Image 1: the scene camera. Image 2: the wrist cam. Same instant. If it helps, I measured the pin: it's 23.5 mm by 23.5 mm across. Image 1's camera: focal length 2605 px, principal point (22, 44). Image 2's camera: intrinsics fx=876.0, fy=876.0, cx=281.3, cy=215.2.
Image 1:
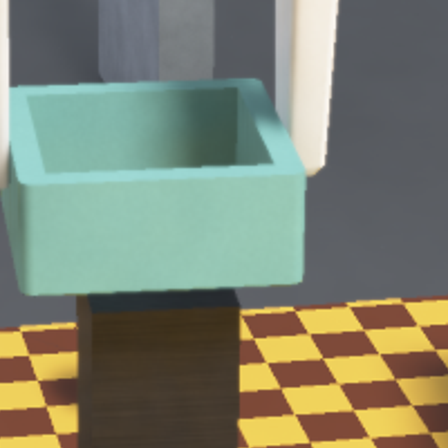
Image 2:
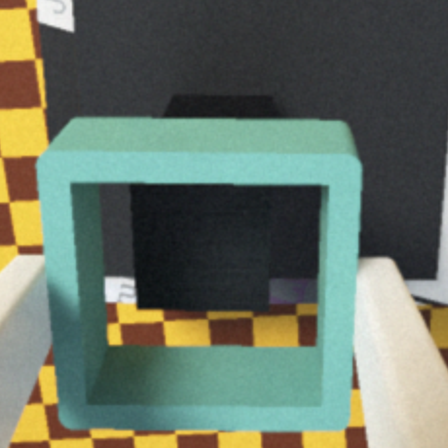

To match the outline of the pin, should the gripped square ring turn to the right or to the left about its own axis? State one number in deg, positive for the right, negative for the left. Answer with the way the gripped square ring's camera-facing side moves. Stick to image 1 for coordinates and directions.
0
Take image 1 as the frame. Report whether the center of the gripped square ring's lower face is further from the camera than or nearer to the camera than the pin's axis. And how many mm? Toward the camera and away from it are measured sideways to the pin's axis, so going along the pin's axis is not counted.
4.1 mm nearer
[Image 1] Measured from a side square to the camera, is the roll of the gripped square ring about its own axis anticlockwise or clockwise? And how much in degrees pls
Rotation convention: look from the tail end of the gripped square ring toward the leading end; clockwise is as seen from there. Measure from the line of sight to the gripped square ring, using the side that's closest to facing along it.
7 deg anticlockwise
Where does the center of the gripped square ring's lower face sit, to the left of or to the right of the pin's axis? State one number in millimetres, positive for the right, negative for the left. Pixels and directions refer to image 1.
-1.8
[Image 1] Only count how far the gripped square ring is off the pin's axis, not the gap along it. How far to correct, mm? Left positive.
-1.8 mm
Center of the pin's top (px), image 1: (156, 279)
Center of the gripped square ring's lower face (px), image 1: (145, 235)
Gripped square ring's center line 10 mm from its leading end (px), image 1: (145, 176)
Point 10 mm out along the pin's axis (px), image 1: (156, 221)
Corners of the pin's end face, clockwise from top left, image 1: (76, 253), (217, 247), (240, 306), (91, 313)
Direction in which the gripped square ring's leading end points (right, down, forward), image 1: [0.01, 0.95, 0.32]
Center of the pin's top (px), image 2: (201, 249)
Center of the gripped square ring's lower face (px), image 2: (211, 250)
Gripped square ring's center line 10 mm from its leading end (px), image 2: (206, 276)
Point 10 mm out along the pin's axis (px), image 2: (196, 273)
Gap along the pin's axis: 9.3 mm
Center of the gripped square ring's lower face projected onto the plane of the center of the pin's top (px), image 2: (215, 228)
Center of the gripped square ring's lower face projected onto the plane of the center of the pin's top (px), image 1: (145, 290)
